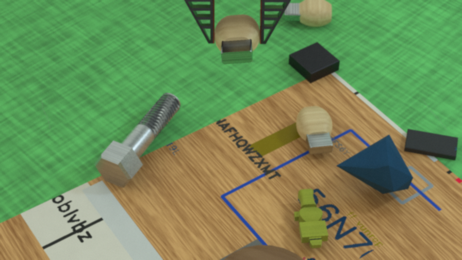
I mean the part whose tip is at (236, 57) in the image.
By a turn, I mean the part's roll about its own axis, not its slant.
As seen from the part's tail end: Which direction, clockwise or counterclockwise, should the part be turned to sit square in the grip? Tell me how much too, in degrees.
Counterclockwise, 5.0°
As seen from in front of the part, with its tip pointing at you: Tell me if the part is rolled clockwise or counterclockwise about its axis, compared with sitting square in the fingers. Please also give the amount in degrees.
Counterclockwise, 5.0°
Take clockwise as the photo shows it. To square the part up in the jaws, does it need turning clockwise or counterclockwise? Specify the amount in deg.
Clockwise, 5.0°
